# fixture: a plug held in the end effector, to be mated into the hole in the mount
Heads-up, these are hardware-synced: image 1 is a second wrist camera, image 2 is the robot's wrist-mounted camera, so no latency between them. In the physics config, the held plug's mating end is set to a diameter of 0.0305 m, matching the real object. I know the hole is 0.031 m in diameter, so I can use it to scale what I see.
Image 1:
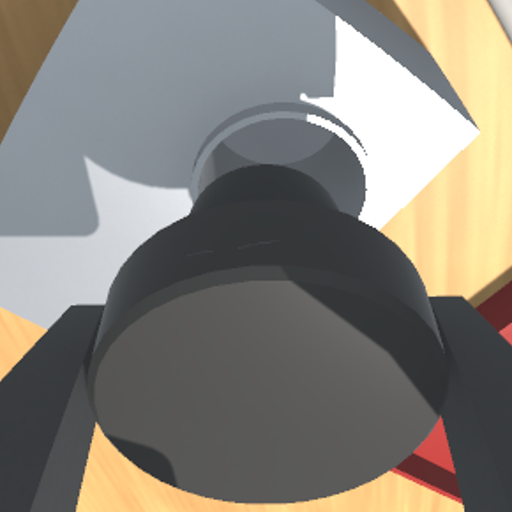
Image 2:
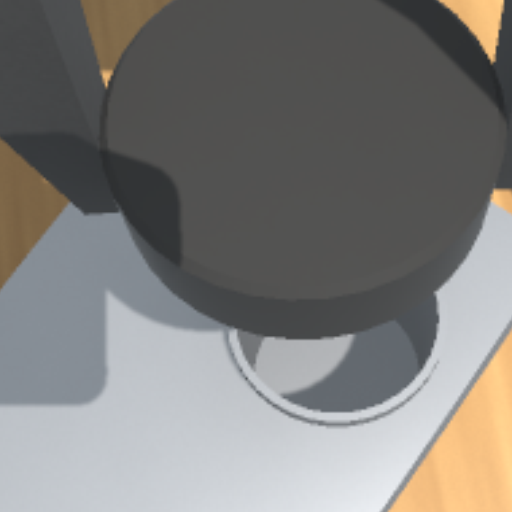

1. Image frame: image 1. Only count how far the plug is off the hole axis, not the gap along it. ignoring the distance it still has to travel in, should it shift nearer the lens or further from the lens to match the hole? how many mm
further from the lens, 3.9 mm

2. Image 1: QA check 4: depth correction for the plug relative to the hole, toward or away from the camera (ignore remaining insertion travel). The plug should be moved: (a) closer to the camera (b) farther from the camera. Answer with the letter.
b

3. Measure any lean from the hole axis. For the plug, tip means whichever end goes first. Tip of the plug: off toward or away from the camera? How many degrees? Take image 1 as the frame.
Away, 2°

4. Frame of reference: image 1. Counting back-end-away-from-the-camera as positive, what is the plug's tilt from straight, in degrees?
-2 degrees
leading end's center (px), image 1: (264,231)
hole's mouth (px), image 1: (282,193)
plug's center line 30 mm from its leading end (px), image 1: (268,371)
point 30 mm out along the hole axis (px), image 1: (290,308)
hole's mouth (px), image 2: (337,313)
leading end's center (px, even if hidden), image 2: (310,251)
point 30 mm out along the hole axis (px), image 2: (337,236)
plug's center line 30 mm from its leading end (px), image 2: (303,139)
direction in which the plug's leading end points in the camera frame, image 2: [0.03, 0.25, 0.97]
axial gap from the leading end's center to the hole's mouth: 16.3 mm
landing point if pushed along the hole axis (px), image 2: (312,291)
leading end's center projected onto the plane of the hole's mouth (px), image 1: (263,176)

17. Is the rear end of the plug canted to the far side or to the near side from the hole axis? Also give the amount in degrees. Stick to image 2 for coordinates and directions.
far side, 2°

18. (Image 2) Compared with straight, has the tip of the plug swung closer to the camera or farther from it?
closer
